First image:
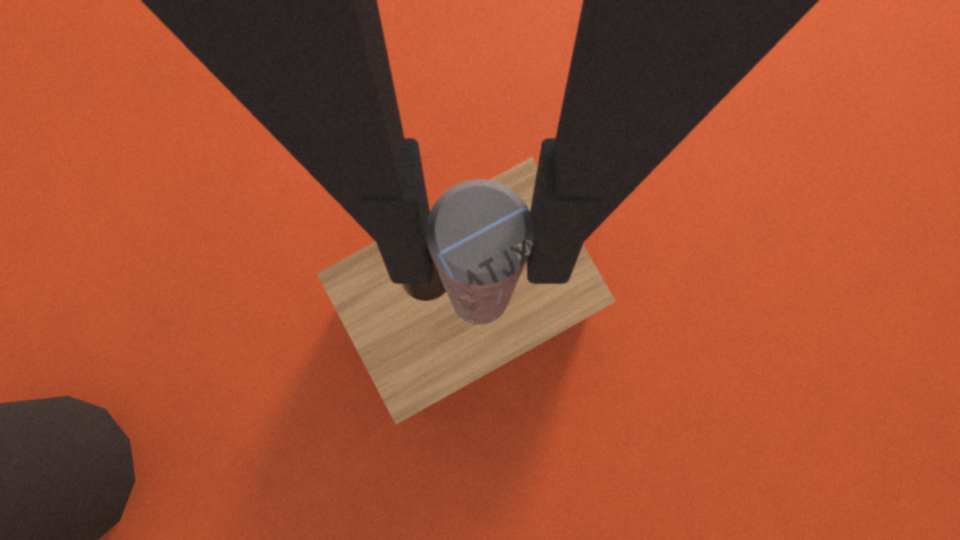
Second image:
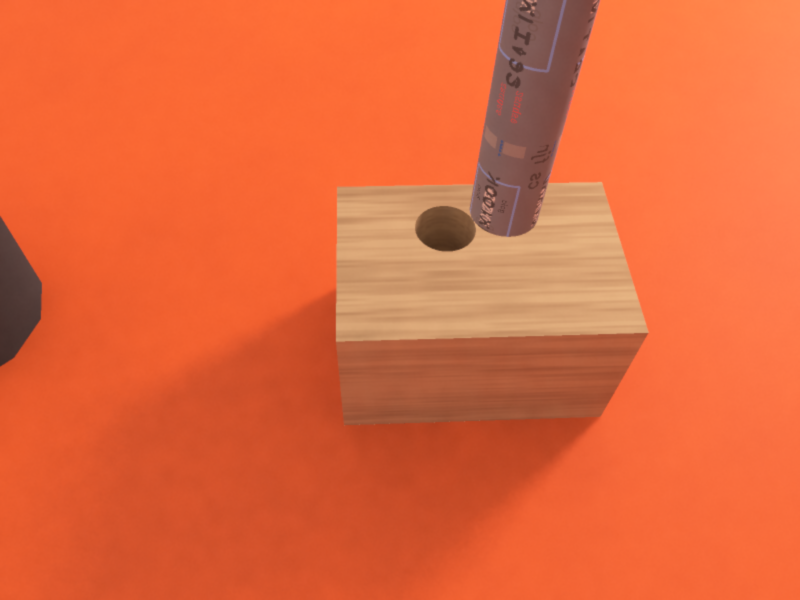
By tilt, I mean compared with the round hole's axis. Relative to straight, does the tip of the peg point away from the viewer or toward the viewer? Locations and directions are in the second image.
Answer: toward

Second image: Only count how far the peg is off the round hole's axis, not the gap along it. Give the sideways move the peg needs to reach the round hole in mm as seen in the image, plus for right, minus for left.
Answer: -18.8 mm

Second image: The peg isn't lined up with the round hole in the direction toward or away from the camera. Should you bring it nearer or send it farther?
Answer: Farther

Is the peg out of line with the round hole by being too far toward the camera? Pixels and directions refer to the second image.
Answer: Yes
